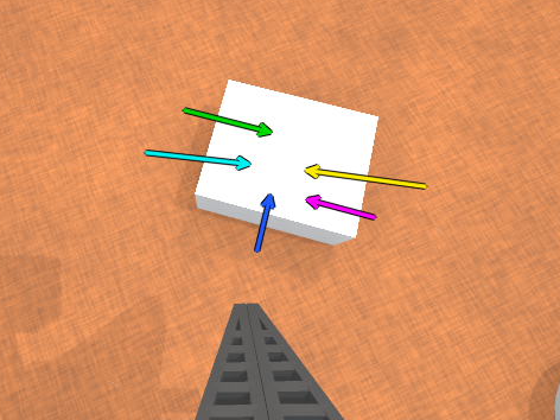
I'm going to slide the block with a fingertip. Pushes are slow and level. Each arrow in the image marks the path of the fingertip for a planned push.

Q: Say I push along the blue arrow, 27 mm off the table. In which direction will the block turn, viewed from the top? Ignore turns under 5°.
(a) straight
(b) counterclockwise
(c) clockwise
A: a
